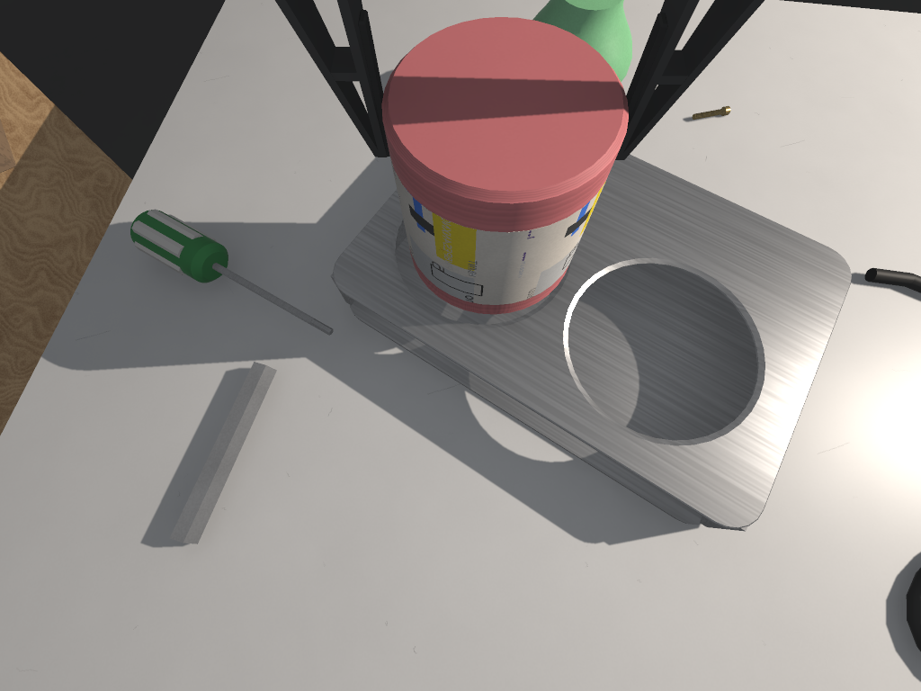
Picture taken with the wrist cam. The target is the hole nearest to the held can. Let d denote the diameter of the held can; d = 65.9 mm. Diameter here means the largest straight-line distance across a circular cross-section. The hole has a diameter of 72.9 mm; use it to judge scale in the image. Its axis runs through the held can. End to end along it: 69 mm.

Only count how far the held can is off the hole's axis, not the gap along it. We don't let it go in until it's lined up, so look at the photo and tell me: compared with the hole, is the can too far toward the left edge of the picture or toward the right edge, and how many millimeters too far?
Toward the right edge, 4 mm
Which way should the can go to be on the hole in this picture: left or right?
left
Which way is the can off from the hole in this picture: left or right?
right
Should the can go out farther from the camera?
Yes
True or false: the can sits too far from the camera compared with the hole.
False
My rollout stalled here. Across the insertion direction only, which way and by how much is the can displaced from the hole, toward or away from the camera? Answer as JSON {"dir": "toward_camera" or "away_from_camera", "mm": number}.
{"dir": "toward_camera", "mm": 2}
